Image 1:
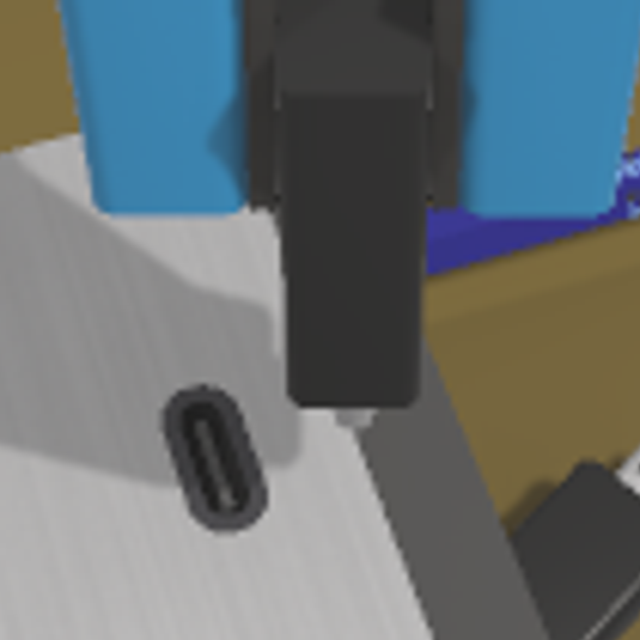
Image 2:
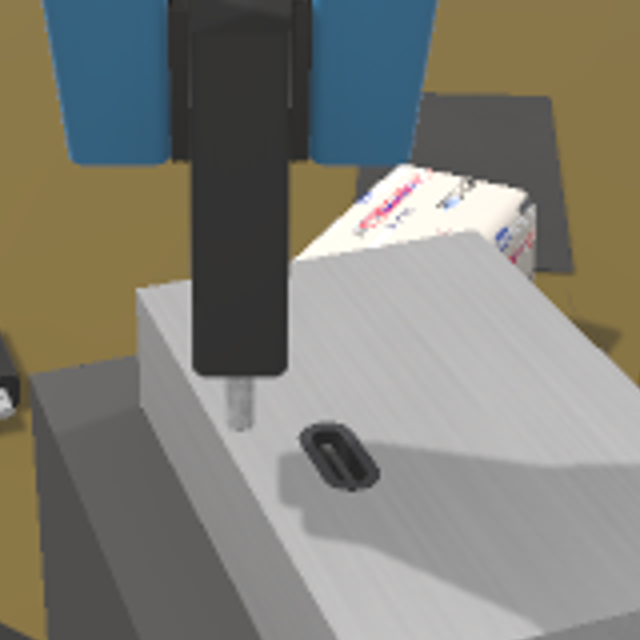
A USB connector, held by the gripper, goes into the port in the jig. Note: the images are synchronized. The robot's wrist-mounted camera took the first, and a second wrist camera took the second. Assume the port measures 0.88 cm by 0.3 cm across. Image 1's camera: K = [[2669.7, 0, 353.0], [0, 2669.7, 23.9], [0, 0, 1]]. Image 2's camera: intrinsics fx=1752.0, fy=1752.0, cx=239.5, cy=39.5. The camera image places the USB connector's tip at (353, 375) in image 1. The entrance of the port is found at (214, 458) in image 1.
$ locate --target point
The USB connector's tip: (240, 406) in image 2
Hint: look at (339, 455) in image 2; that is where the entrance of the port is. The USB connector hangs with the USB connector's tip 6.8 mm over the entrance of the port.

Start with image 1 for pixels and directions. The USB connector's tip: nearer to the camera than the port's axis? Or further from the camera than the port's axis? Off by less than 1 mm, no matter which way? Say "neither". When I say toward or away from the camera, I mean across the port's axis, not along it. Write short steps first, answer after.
Image 1: bottom at (353, 375), port at (214, 458)
Image 2: bottom at (240, 406), port at (339, 455)
Let g be the gap along the axis, d the offset away from image 1's camera, and s the offset to the right in image 1
s ≈ 9.0 mm
In image 1 it looks 4.6 mm out along the axis: 0.49 g + 0.87 d - 0.05 s = 4.6
In image 2 it looks 4.1 mm out along the axis: 0.83 g - 0.56 d - 0.04 s = 4.1
Solving: g = 6.7 mm, d = 2.0 mm
So: Further

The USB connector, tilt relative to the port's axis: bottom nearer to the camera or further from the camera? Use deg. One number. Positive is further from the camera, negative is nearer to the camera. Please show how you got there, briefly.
If it were straight, the USB connector would be seen about 31° from end-on
It's seen about 32° from end-on
Its top leans 32 - 31 = 1° further from the camera, so its bottom points nearer to the camera
So: -1

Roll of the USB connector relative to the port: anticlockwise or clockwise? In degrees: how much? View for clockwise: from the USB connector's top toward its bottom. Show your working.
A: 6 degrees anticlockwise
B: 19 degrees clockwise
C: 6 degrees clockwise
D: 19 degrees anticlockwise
Across its bottom, its midline runs from (333, 375) to (373, 375)
Matched to the port, that would run from (334, 381) to (372, 370)
So it's rolled about 19° clockwise
So: B

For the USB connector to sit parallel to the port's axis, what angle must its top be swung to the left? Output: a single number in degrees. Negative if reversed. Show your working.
Bottom at (353, 375)
30 mm back along its center line: (353, 86)
If it were straight, that would be at (362, 91)
The difference has a component of 9.2 px to the left
At about 18.31 px/mm, that's 9.2 / 18.31 = 0.5 mm
Its top leans asin(0.5 / 30) = 1° that way, so its bottom points to the right
So: -1

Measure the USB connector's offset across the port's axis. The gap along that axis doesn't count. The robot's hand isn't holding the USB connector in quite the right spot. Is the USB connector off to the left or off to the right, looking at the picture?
It's off to the right.

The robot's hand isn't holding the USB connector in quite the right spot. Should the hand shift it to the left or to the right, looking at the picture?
It should shift it to the left.
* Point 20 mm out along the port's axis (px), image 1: (206, 290)
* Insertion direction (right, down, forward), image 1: [-0.02, 0.62, 0.78]
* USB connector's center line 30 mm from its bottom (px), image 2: (240, 95)
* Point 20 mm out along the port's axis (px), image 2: (339, 261)
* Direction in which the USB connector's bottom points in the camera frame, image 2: [0.00, 0.93, 0.37]
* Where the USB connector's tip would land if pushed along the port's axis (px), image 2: (241, 471)
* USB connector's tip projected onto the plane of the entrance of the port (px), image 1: (351, 429)
